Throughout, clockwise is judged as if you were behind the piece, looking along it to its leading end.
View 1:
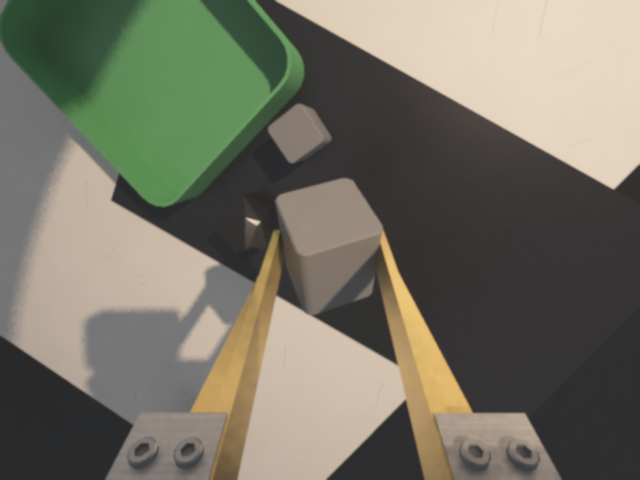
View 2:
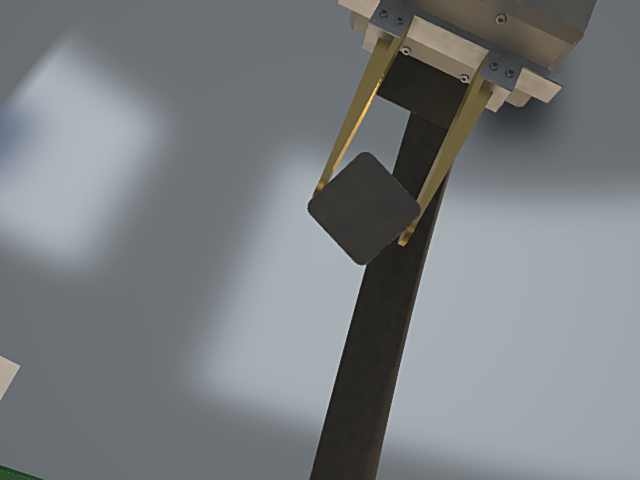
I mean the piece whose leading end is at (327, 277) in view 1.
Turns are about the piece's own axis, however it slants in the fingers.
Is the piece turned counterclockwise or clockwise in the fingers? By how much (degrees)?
20 degrees counterclockwise
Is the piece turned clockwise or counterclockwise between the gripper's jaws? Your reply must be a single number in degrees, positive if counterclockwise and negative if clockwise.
20
